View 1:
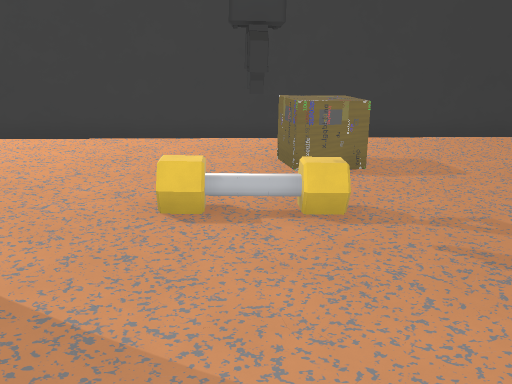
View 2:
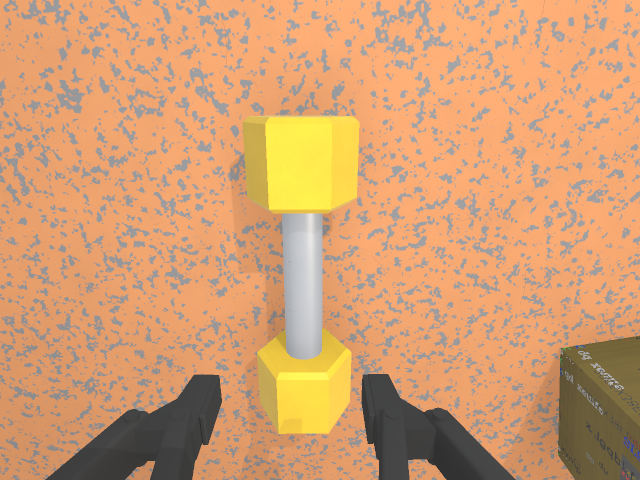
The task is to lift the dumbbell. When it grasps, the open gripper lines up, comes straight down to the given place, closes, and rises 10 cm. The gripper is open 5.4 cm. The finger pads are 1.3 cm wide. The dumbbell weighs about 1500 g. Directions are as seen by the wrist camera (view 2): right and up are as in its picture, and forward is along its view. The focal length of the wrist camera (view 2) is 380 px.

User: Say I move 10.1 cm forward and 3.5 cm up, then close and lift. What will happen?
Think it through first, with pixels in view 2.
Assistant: Open fingertips: [262, 274] and [345, 274]
Their height above the table: 1.8 cm
Way in: clear.
The fingers overlap it by 2.2 cm from their tips.
Width at the pads: 2.3 cm
Once gripped, the pads press on it head-on.
Weight: about 1500 g
Center of mass: [303, 280], 0.1 cm horizontally from the middle of where it's gripped
The pads can hold that.
Answer: It's held firmly, and lifts cleanly.
